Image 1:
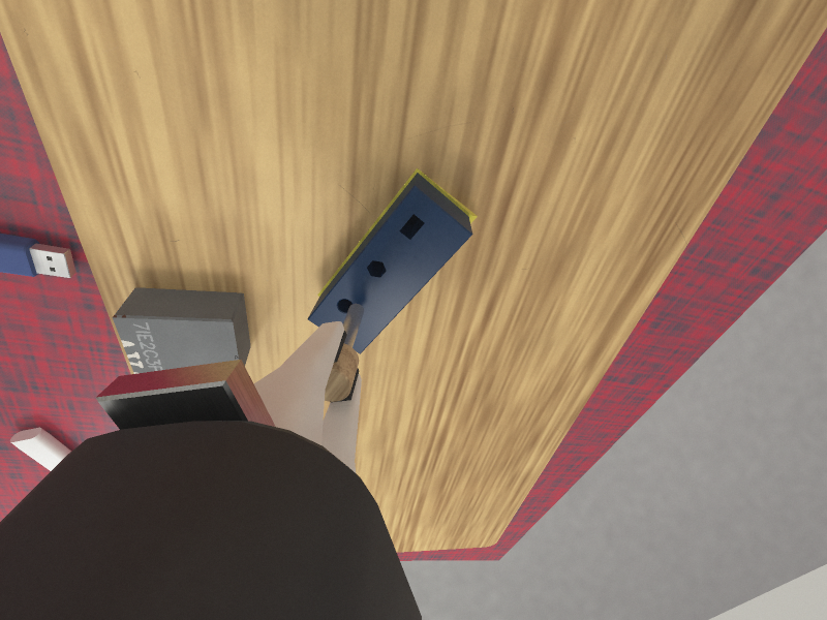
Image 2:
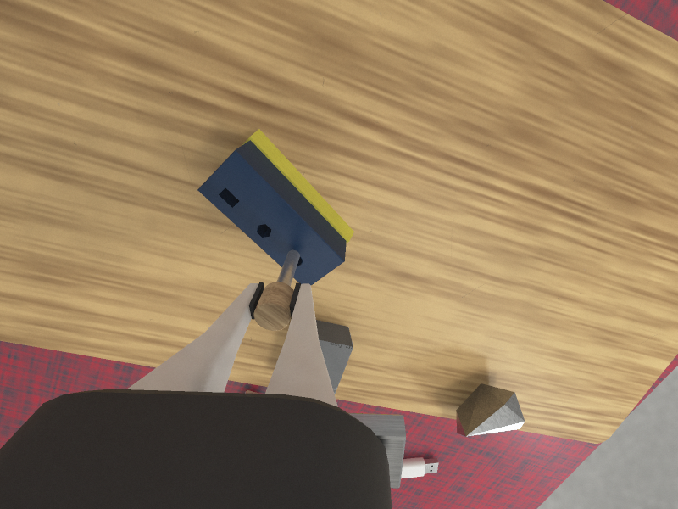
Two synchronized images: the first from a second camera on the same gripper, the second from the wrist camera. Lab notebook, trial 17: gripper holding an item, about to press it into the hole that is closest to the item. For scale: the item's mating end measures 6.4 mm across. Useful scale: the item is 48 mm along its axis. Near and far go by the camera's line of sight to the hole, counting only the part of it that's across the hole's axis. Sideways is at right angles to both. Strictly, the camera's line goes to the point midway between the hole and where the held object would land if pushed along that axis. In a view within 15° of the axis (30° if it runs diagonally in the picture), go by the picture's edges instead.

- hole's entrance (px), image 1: (345, 306)
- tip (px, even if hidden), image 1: (357, 309)
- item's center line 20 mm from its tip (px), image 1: (347, 335)
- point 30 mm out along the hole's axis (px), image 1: (328, 347)
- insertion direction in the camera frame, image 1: [0.05, -0.50, 0.86]
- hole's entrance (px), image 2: (295, 260)
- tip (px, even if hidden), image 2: (293, 254)
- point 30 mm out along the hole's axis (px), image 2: (284, 295)
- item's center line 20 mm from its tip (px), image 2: (286, 276)
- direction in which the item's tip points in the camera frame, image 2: [0.06, -0.50, 0.86]
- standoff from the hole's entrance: 3.6 mm
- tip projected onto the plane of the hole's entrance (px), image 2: (295, 251)
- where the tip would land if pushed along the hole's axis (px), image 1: (358, 304)
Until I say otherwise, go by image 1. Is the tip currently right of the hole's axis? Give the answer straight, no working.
yes
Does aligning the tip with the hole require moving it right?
no
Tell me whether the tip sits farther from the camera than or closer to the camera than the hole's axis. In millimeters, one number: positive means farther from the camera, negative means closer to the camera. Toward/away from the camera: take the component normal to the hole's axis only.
-3.0
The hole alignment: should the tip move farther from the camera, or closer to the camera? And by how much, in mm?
3.0 mm farther
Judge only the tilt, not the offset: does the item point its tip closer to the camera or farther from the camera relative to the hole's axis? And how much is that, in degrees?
0 degrees
